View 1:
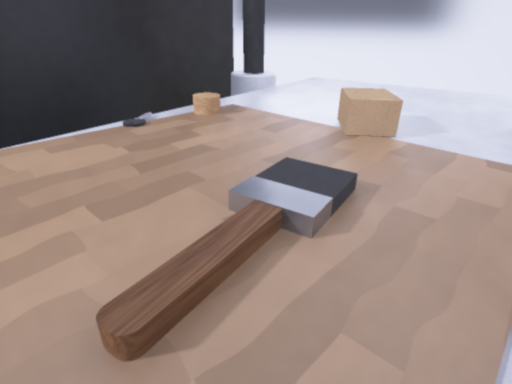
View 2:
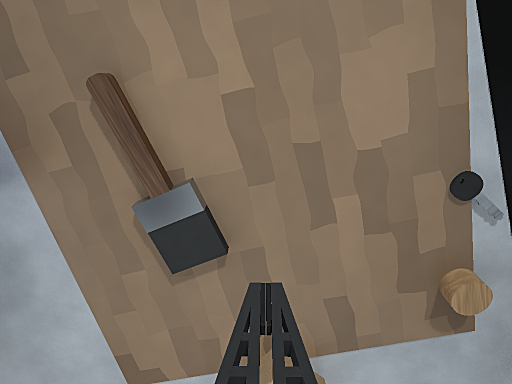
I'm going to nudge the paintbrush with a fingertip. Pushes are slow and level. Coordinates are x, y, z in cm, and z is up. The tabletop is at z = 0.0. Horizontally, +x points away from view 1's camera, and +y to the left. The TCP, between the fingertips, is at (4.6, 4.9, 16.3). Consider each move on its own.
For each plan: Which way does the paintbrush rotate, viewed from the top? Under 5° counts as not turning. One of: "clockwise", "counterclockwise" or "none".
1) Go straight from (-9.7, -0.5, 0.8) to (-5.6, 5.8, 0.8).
clockwise
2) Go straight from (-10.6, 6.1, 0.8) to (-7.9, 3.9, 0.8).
none
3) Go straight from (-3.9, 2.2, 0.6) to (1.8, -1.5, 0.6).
clockwise
